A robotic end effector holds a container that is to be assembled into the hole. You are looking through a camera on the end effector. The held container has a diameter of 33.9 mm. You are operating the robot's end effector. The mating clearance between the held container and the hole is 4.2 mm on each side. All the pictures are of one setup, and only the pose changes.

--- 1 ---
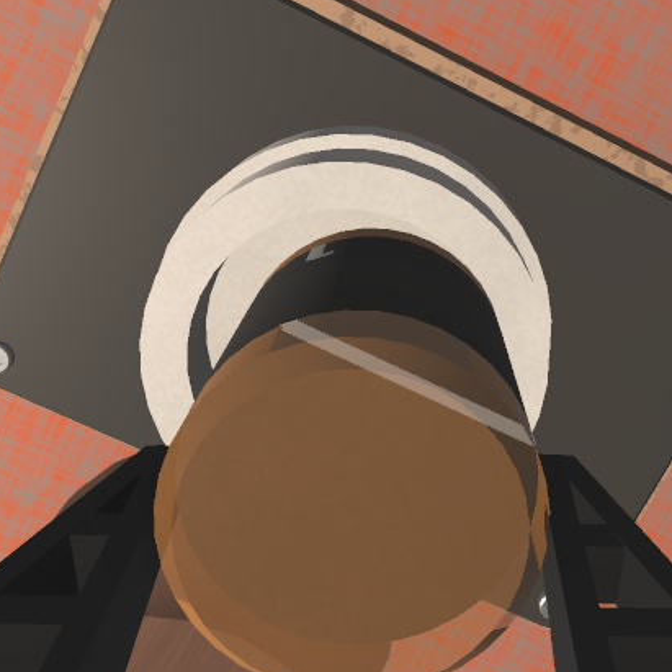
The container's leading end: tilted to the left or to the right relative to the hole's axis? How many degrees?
left, 0.5 deg

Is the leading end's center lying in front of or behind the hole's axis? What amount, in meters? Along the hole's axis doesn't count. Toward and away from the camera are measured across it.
in front, 0.0028 m

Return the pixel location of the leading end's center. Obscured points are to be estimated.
[373, 348]

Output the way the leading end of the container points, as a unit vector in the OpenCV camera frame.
[-0.03, -0.19, 0.98]

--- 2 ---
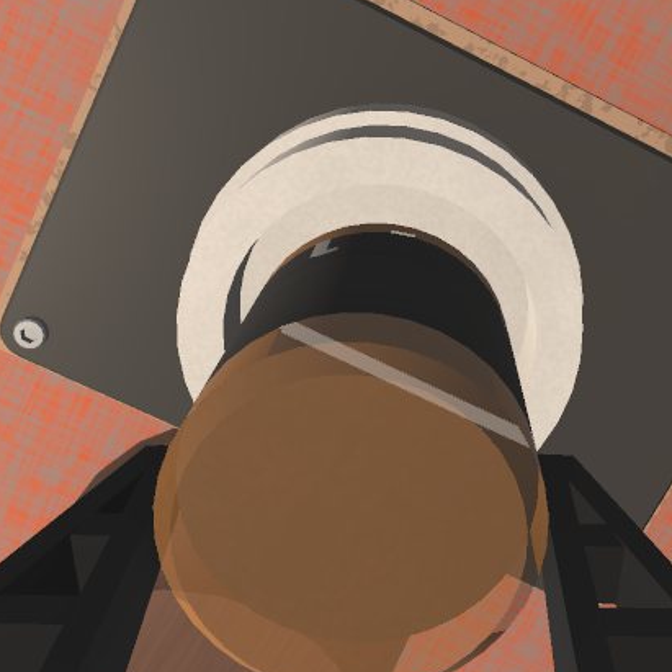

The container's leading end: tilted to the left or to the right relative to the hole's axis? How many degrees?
0.0 deg

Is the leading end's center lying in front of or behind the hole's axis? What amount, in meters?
0.0000 m

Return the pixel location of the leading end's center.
[379, 343]

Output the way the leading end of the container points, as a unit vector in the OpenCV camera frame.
[-0.01, -0.22, 0.98]

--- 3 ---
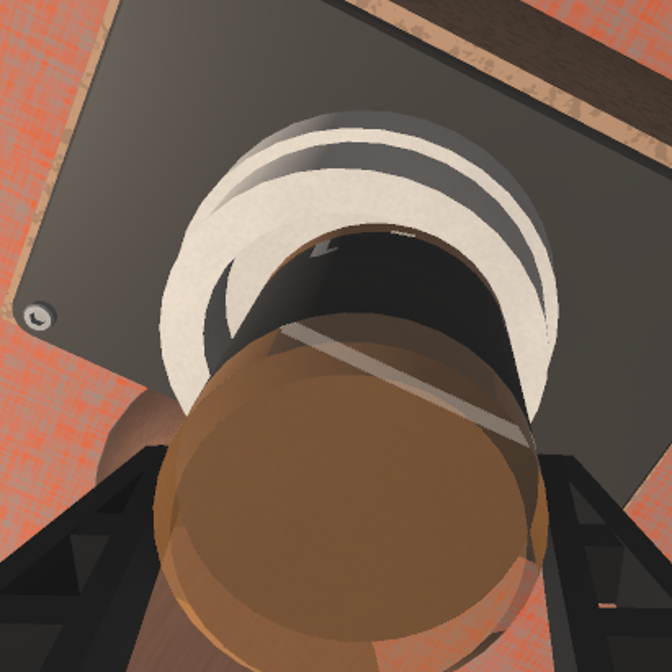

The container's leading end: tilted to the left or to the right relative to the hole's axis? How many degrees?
left, 2.0 deg

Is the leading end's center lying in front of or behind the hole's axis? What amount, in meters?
in front, 0.0056 m

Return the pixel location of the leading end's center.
[379, 343]

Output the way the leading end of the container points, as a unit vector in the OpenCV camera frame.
[-0.01, -0.22, 0.98]

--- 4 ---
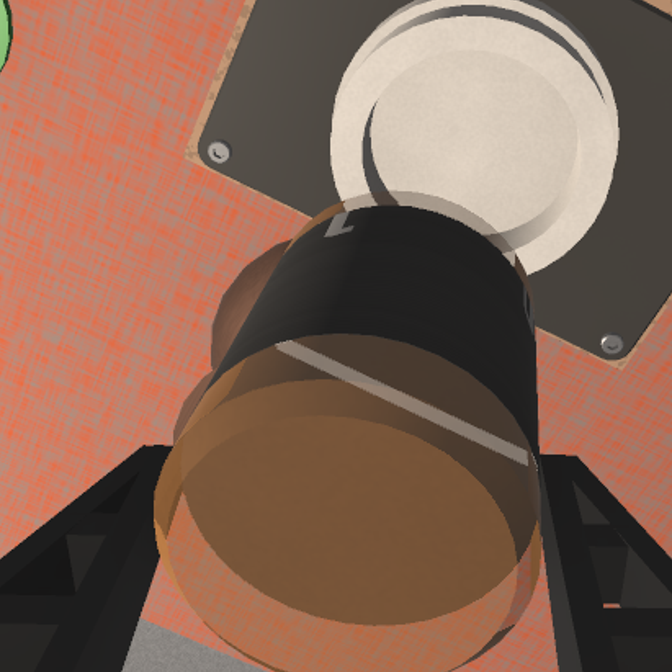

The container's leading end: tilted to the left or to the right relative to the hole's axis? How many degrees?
0.0 deg

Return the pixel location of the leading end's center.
[404, 305]

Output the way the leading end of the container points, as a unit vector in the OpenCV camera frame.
[0.09, -0.38, 0.92]

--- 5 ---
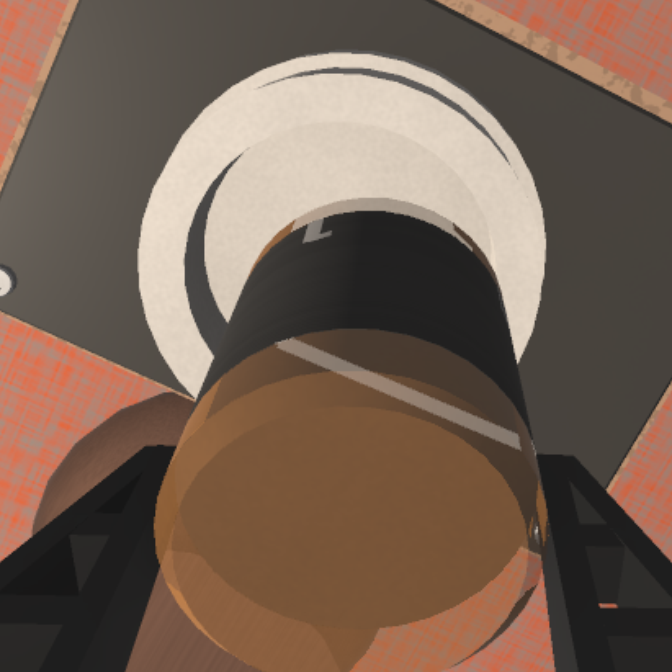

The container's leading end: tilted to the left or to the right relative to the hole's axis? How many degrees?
left, 2.9 deg

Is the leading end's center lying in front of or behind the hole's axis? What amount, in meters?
behind, 0.0023 m

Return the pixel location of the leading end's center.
[374, 313]

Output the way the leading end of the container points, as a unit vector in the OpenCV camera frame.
[-0.02, -0.35, 0.94]
